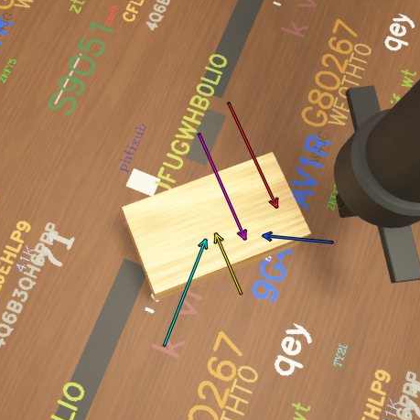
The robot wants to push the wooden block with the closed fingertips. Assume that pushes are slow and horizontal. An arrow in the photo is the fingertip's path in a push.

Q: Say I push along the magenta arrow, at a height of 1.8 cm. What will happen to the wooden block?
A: It slides, and turns clockwise by about 45° (seen from above).
